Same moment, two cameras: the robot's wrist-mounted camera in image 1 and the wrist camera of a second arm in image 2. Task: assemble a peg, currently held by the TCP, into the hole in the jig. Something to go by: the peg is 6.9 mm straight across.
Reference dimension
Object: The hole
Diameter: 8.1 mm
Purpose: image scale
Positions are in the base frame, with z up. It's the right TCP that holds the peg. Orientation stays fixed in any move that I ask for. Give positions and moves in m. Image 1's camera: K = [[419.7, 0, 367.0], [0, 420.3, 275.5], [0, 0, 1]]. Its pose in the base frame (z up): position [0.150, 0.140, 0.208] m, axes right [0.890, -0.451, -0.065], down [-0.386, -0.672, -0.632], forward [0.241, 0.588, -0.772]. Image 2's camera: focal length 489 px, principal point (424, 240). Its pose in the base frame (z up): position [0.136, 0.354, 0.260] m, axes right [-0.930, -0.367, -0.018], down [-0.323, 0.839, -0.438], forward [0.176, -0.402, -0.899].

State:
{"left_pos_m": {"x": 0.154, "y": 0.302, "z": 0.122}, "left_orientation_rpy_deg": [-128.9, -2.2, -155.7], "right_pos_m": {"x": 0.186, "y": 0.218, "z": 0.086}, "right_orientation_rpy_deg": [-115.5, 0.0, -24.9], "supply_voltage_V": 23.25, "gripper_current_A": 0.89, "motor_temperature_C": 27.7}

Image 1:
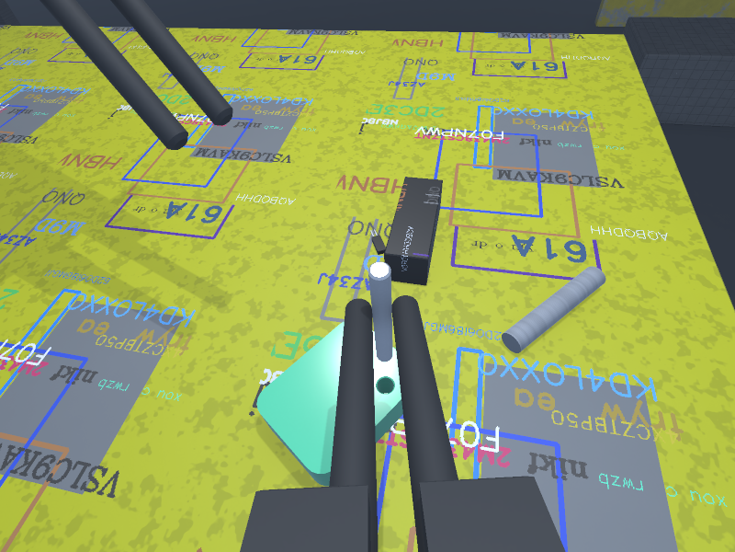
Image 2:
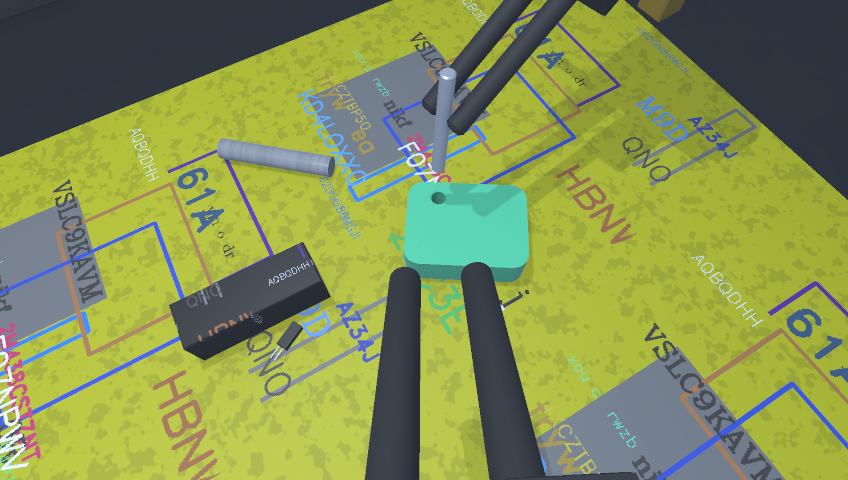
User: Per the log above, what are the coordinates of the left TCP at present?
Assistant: {"x": 0.154, "y": 0.302, "z": 0.122}

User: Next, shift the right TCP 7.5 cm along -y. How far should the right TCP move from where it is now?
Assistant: {"x": 0.000, "y": -0.075, "z": 0.000}
